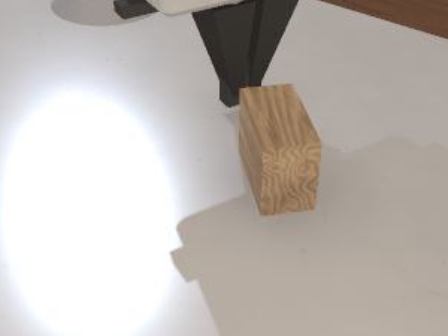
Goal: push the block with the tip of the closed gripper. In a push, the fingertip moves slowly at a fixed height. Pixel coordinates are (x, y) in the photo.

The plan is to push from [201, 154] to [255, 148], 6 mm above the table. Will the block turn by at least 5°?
Yes

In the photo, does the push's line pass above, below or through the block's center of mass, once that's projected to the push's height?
Above it

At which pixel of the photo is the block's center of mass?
[276, 147]
